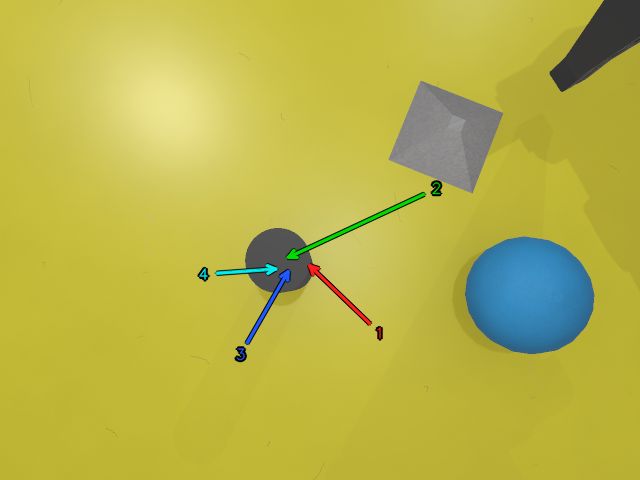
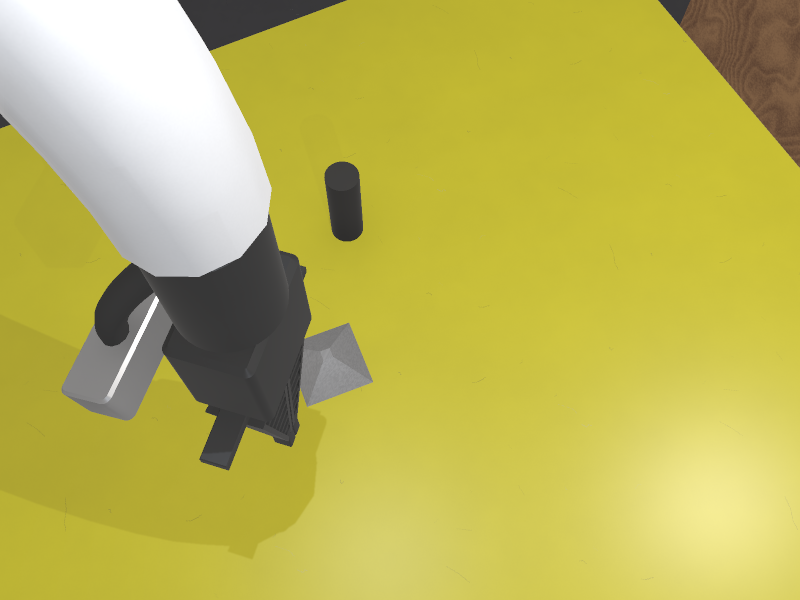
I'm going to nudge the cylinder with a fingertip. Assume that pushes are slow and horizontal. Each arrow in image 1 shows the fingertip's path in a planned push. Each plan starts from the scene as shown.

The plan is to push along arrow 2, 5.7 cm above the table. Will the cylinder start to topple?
Yes

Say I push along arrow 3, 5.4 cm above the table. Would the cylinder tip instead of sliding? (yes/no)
yes
